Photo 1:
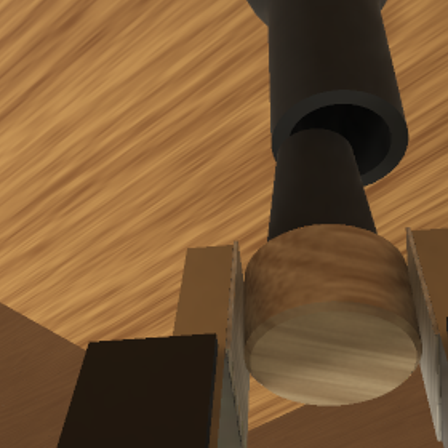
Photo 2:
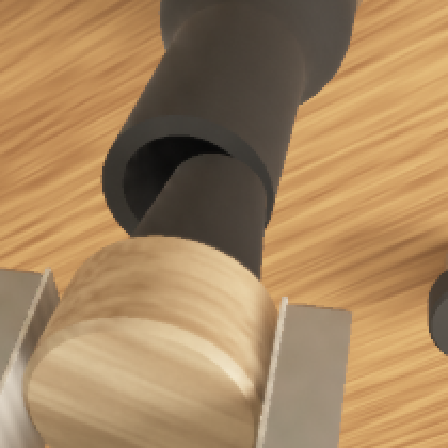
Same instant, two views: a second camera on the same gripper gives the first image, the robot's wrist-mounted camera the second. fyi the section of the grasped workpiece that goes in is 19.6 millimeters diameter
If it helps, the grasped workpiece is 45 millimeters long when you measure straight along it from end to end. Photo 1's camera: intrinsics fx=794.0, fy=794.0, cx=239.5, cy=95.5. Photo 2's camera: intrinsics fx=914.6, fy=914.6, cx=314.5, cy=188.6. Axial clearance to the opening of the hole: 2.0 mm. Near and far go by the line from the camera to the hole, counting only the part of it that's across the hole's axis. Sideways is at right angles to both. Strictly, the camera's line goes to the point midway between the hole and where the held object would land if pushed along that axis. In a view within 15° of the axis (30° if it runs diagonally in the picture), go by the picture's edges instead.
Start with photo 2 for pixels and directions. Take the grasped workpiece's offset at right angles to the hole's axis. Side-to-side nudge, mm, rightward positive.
-5 mm
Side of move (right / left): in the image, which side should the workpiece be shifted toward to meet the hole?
Left
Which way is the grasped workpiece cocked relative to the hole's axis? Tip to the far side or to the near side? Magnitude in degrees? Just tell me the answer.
0 degrees
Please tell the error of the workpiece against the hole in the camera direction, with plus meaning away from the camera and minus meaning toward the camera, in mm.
-3 mm
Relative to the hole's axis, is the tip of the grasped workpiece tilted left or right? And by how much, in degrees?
0 degrees
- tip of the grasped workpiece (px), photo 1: (314, 157)
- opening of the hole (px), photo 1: (339, 143)
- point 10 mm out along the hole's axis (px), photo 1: (344, 179)
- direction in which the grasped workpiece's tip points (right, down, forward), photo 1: [0.01, -0.63, 0.78]
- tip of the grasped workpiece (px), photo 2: (217, 196)
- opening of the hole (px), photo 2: (187, 192)
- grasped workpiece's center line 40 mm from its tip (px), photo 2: (152, 383)
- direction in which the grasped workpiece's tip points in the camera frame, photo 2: [0.10, -0.53, 0.84]
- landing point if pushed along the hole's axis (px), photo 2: (220, 189)
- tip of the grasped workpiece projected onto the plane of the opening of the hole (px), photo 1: (314, 150)
